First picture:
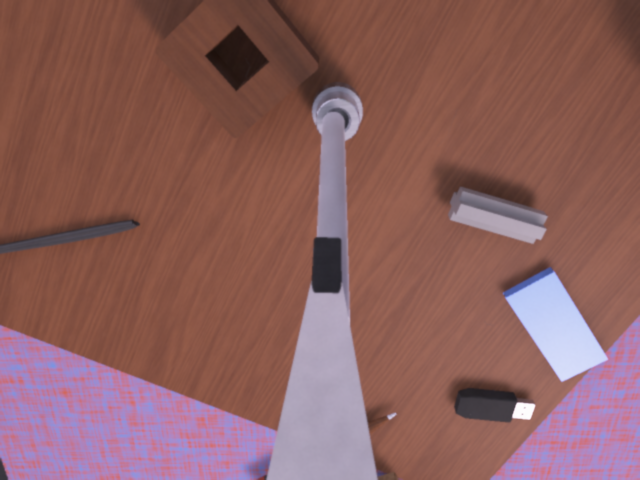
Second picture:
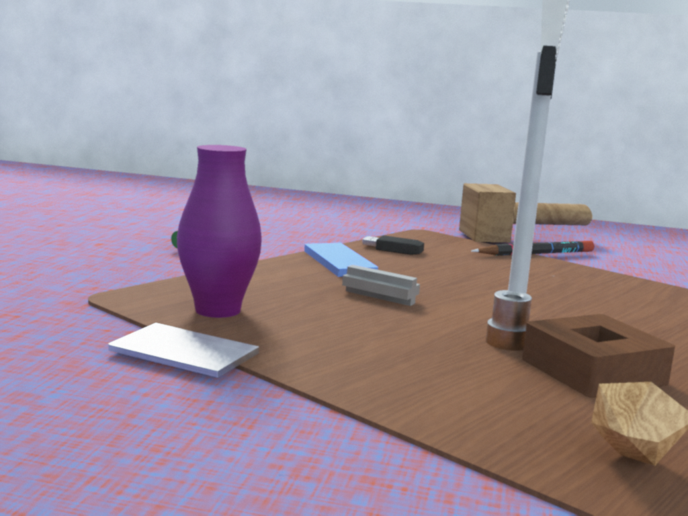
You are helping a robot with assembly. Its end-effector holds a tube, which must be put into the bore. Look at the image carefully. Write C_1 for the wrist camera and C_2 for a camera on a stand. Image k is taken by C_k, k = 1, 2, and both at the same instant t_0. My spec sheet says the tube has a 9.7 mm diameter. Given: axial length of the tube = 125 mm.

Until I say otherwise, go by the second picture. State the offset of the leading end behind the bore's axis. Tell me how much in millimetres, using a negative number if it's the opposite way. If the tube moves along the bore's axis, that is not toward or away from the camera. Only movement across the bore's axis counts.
-0.2

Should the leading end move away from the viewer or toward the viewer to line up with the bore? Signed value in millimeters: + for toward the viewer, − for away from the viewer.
-0.2

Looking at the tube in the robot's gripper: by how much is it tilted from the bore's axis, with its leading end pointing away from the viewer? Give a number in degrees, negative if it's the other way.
-9.1

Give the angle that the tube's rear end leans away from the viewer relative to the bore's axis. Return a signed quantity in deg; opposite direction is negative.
+9.1

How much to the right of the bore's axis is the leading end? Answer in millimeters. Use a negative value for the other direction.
+1.9
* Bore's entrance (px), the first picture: (337, 121)
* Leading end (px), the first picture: (333, 122)
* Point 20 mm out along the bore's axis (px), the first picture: (337, 133)
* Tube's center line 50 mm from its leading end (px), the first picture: (332, 178)
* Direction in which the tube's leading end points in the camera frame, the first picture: [0.02, -0.58, 0.81]
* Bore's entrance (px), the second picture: (513, 295)
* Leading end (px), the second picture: (517, 291)
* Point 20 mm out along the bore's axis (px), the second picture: (517, 259)
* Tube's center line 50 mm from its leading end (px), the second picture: (528, 197)
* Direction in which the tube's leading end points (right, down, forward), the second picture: [-0.10, 0.99, 0.09]
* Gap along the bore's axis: 2.3 mm
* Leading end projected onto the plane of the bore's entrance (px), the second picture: (516, 295)
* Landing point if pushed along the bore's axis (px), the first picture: (333, 120)
